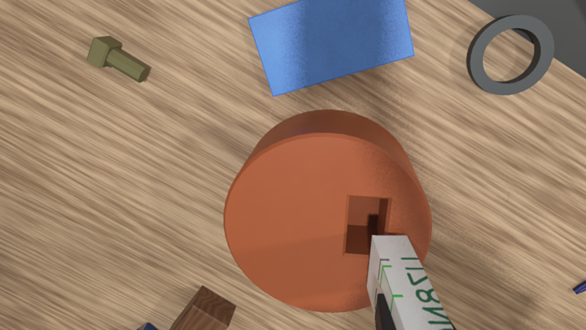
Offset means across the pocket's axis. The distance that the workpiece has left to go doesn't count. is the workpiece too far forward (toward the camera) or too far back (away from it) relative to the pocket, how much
too far back, 16.9 mm

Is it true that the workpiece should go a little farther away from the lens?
No

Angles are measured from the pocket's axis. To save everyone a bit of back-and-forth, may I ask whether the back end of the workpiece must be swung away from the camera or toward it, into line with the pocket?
Toward

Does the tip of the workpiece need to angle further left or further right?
Further right

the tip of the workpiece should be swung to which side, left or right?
right

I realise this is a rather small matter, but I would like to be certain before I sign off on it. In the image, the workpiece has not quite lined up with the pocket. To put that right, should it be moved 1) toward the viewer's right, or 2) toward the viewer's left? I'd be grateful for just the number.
2

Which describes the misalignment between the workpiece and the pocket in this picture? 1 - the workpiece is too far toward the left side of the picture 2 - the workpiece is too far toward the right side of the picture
2

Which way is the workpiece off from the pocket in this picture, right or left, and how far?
Right, 7.0 mm
